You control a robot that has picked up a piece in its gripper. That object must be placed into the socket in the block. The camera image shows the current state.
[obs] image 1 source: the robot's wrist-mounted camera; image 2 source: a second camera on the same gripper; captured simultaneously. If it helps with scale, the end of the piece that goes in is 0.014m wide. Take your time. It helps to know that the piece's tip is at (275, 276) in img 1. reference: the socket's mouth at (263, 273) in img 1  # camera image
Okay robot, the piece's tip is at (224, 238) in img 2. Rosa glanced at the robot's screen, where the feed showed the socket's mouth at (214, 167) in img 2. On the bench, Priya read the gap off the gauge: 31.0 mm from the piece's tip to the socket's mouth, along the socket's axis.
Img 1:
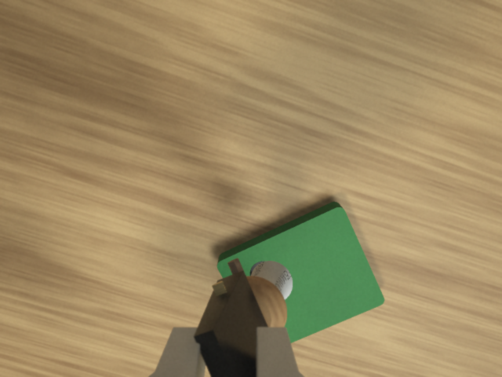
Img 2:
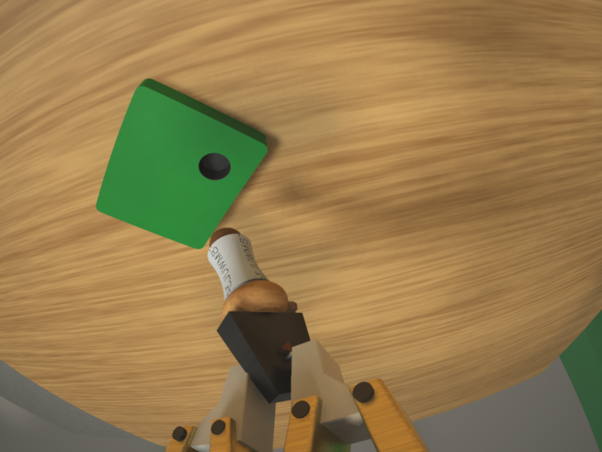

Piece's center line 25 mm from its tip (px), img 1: (261, 297)
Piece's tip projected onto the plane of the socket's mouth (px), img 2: (227, 192)
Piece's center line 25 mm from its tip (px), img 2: (244, 283)
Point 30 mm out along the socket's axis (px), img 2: (208, 209)
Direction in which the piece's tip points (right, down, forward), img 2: [-0.44, -0.62, 0.65]
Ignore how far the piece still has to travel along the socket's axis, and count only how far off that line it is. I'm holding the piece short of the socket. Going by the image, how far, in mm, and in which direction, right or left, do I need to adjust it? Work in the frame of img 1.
5.5 mm, left
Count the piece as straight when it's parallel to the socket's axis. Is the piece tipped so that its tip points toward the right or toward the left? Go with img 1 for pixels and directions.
Its tip points toward the right.
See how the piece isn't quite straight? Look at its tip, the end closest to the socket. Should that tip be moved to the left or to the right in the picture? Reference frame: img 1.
Left
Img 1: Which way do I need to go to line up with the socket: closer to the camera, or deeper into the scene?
Deeper into the scene.
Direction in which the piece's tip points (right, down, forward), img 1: [0.27, -0.08, 0.96]
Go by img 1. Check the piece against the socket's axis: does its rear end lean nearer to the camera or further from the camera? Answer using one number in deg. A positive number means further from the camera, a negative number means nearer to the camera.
-11
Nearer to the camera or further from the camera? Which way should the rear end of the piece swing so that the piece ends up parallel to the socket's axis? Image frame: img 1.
Further
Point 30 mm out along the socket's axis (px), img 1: (265, 305)
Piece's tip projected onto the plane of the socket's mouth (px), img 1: (271, 247)
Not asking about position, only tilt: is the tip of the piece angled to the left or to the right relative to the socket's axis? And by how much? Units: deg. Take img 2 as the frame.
18 deg left
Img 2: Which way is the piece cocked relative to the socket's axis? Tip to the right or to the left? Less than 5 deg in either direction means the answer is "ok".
Left
